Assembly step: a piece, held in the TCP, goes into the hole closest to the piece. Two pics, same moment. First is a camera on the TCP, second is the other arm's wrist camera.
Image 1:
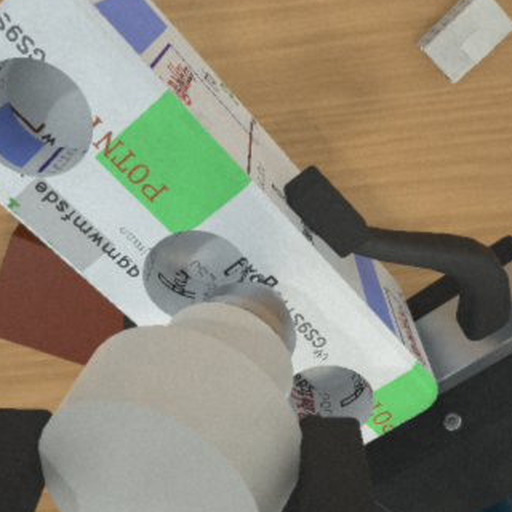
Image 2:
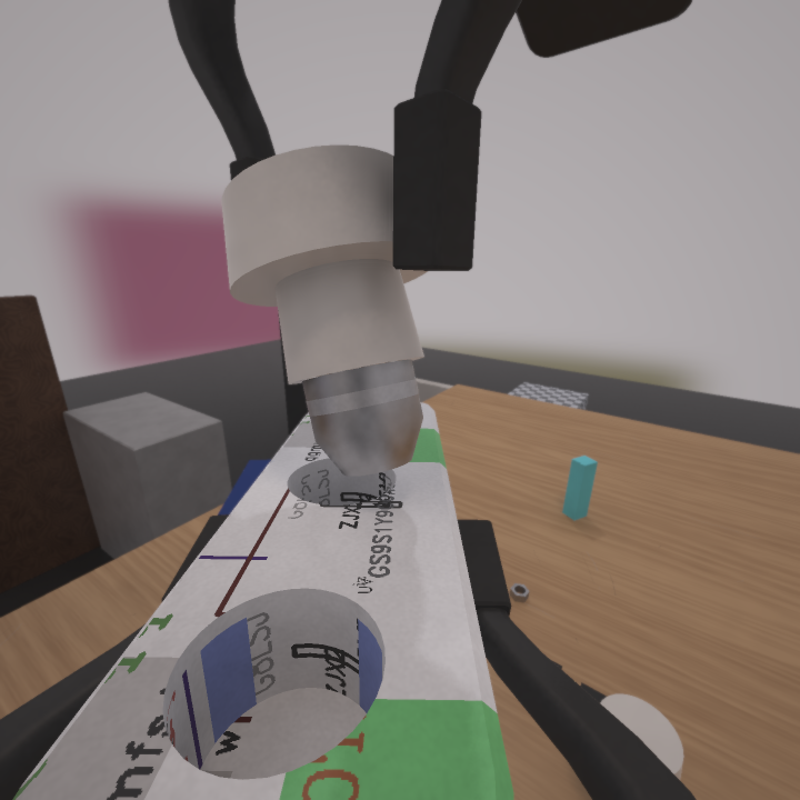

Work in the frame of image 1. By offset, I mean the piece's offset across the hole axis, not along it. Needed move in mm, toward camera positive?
1.2 mm

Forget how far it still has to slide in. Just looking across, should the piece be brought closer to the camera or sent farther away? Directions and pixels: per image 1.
closer

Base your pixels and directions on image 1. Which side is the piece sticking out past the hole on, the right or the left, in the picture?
right

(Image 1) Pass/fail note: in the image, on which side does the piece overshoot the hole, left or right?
Right

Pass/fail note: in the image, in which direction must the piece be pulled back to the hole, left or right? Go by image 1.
Left

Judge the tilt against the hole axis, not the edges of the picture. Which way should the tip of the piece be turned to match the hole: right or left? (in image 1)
Left
